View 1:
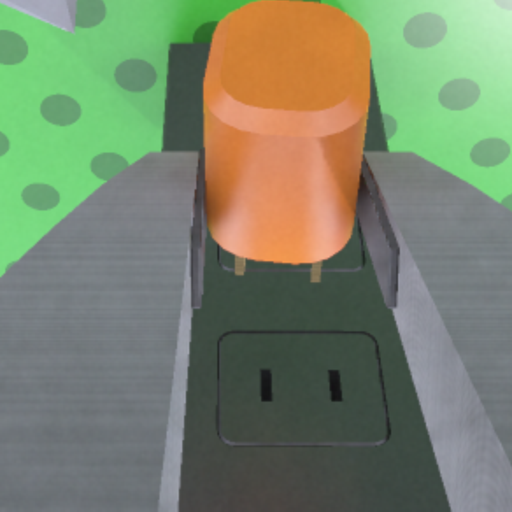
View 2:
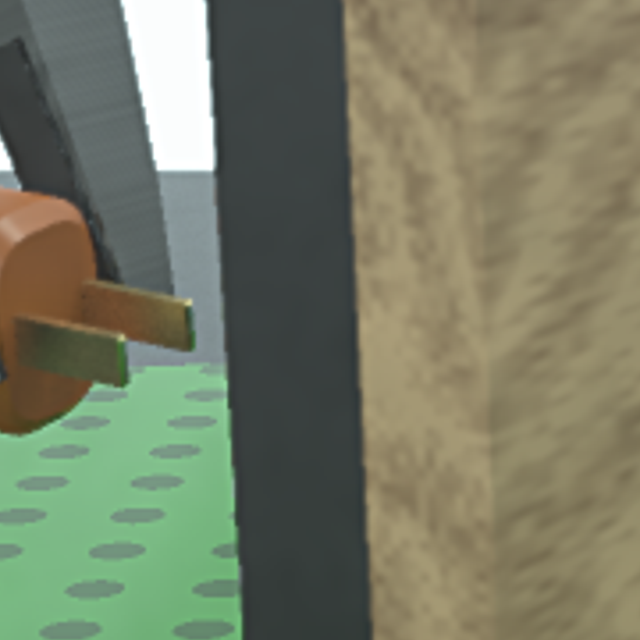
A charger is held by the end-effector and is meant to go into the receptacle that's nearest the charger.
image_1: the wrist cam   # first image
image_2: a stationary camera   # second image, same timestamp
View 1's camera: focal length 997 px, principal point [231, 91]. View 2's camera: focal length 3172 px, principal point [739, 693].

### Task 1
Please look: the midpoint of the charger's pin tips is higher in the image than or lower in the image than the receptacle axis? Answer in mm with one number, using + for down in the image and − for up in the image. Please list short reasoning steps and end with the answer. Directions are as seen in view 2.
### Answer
Tip at [159, 344], receptacle at [376, 327]
Gap along the axis ≈ 28.1 mm
Pushed straight in, it lands at [352, 372]
Its miss has a component of 47.7 px down in the image
Scale that way ≈ 8.72 px/mm
Offset = 47.7 / 8.72 = 5.5 mm
So: 5.5
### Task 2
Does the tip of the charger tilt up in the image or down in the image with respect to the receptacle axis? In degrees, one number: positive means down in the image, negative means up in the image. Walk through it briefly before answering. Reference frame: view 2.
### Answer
Tip at [159, 344]
20 mm back along its center line: [28, 315]
If it were straight, that would be at [30, 325]
The difference has a component of 9.4 px up in the image
At about 8.25 px/mm, that's 9.4 / 8.25 = 1.1 mm
Its rear end leans asin(1.1 / 20) = 3° that way, so its tip points down in the image
So: 3
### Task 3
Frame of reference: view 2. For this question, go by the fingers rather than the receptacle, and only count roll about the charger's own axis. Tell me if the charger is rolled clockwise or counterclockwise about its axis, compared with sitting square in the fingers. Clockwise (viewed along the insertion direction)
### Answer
clockwise
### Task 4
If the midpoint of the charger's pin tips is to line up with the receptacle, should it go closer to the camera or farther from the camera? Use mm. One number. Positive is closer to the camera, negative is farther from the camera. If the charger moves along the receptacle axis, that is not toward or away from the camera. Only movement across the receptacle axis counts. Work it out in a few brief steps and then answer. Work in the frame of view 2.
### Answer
View 2: tip at [159, 344], receptacle at [376, 327]
View 1: tip at [278, 265], receptacle at [300, 385]
Let g be the gap along the axis, d the offset away from view 2's camera, and s the offset downward in view 2
s ≈ 5.5 mm
In view 2 it looks 25.2 mm out along the axis: 0.82 g - 0.57 d + 0.01 s = 25.2
In view 1 it looks -5.6 mm across the axis (right is positive): 0.91 d - 0.42 s = -5.6
Solving: g = 28.2 mm, d = -3.6 mm
So: -3.6
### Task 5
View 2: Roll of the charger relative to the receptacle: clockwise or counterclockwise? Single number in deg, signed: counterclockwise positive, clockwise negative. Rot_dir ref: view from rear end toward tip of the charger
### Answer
-7
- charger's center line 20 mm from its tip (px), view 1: [282, 185]
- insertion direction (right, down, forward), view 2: [0.87, 0.16, -0.46]
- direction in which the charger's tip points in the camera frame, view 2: [0.88, 0.22, -0.43]
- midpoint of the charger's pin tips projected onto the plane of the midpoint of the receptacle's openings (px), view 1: [272, 366]
